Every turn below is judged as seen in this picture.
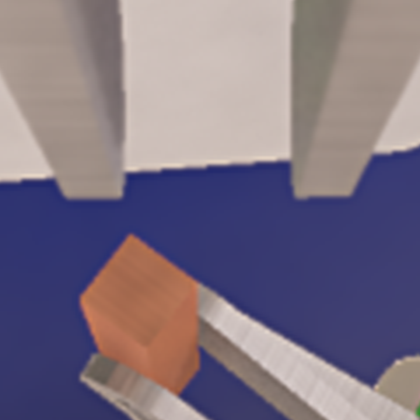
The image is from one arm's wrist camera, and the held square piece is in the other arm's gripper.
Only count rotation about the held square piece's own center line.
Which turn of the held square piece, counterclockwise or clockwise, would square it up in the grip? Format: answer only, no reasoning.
Counterclockwise

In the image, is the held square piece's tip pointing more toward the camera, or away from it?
Toward
